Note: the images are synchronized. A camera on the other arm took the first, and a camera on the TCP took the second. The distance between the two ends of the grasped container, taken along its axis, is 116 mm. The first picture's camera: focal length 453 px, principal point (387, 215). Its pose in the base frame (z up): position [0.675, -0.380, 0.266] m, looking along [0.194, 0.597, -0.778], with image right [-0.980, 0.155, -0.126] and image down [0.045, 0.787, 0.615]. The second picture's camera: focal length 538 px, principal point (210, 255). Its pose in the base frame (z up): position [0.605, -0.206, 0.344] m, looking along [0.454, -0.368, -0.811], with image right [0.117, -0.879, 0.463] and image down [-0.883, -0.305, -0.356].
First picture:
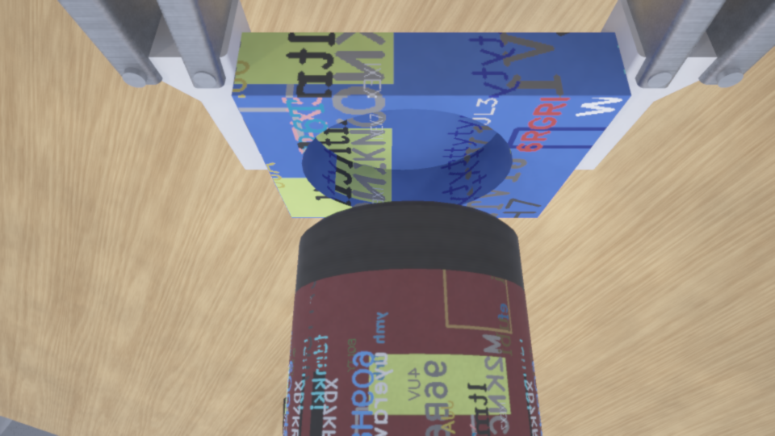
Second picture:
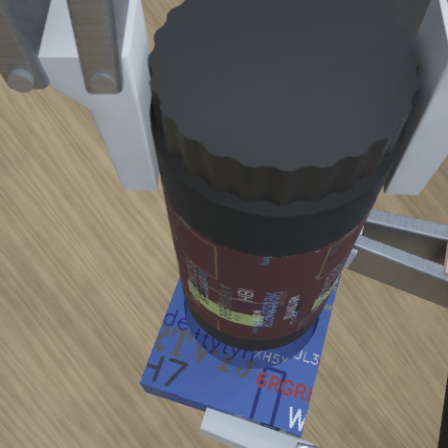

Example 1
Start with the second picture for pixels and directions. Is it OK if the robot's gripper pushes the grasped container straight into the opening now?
Yes. It's lined up and straight, so slide it straight in.

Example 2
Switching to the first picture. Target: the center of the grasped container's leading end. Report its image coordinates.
(407, 242)

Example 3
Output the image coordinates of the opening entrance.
(406, 172)

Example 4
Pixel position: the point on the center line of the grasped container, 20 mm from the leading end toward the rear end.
(409, 318)

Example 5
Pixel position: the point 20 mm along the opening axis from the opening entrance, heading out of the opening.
(407, 238)

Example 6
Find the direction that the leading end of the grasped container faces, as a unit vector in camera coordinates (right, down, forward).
[0.00, -0.92, 0.40]

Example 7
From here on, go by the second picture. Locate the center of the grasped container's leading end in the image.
(254, 282)

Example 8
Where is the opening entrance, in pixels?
(251, 301)

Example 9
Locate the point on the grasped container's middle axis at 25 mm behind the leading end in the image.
(257, 255)

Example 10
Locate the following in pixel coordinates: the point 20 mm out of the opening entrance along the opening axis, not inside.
(254, 283)

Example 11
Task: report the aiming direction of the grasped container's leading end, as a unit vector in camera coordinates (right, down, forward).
[0.02, 0.43, 0.90]

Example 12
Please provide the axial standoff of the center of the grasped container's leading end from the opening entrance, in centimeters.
2.13

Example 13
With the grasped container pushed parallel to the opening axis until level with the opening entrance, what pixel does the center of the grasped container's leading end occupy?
(251, 301)

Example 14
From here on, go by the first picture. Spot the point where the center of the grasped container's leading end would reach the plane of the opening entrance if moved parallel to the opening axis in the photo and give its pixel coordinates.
(406, 172)
